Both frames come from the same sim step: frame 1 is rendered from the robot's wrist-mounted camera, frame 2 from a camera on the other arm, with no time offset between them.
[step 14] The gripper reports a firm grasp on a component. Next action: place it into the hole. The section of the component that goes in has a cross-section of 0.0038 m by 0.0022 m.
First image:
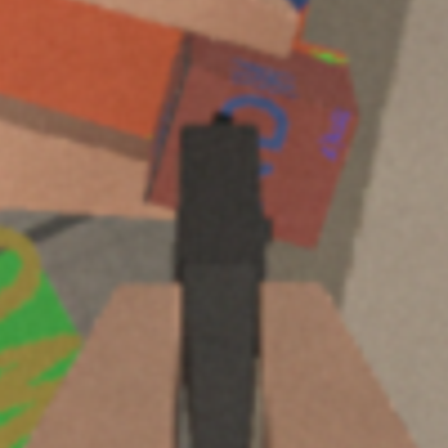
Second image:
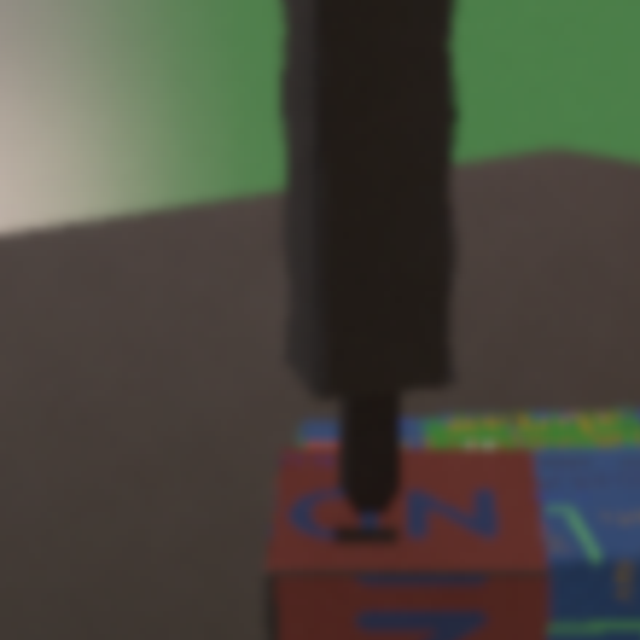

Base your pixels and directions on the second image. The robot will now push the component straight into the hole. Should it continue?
Not yet. Turn the component 17 degrees clockwise, as seen from its back end. Then slide it straight in.
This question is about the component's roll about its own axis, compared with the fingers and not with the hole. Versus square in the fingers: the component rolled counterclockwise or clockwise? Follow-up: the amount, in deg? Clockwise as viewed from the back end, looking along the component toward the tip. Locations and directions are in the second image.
Can't tell exactly from this view: somewhere between 26 degrees clockwise and 8 degrees counterclockwise. A closer look or another angle would help.
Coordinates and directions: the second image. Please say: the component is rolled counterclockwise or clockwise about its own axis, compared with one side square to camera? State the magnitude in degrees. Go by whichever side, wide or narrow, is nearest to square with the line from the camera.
Can't tell exactly from this view: somewhere between 13 degrees clockwise and 35 degrees counterclockwise. A closer look or another angle would help.
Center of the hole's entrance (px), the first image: [219, 129]
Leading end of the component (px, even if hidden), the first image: [219, 134]
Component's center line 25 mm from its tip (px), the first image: [219, 209]
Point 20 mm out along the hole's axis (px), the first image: [220, 186]
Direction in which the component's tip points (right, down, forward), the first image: [-0.03, -0.28, 0.96]
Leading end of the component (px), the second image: [369, 511]
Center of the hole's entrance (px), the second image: [367, 534]
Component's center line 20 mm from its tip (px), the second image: [367, 221]
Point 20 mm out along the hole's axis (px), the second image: [365, 247]
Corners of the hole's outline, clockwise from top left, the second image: [335, 526], [399, 526], [399, 542], [334, 542]
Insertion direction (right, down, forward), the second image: [0.00, 0.94, 0.35]
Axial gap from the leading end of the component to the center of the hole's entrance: 1.7 mm
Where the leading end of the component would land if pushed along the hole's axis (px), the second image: [369, 535]
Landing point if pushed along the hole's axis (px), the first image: [219, 130]
